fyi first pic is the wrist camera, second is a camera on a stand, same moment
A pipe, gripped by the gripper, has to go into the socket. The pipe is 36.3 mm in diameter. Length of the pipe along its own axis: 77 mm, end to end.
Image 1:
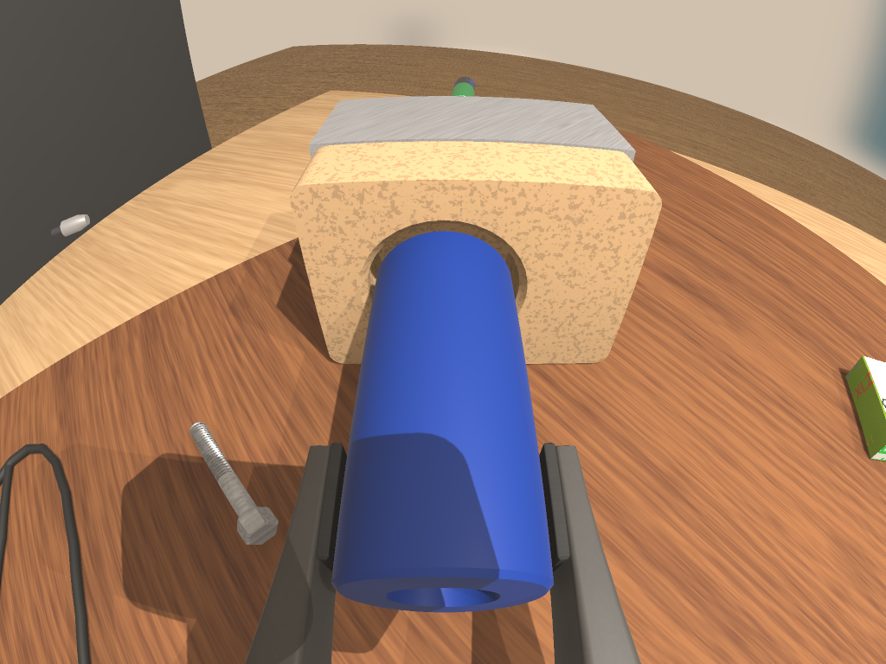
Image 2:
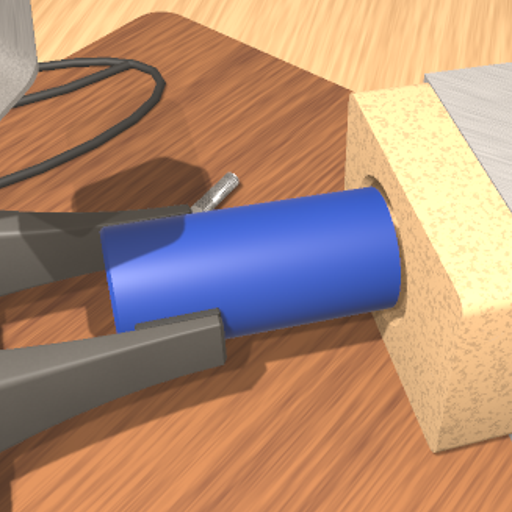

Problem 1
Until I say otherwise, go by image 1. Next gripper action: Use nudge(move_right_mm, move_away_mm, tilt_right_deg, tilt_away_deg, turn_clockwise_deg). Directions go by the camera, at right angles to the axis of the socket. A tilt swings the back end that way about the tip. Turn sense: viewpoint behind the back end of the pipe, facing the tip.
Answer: nudge(-0.1, 1.6, 0, 1, 0)
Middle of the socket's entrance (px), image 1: (443, 292)
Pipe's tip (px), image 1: (443, 288)
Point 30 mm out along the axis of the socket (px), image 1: (443, 380)
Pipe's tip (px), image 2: (379, 247)
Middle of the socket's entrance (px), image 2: (380, 251)
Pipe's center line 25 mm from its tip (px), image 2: (297, 261)
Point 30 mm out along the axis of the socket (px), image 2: (282, 269)
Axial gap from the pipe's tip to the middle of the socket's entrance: 0.4 mm
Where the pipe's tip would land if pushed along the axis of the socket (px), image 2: (381, 247)
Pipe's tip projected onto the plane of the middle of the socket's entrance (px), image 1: (443, 287)
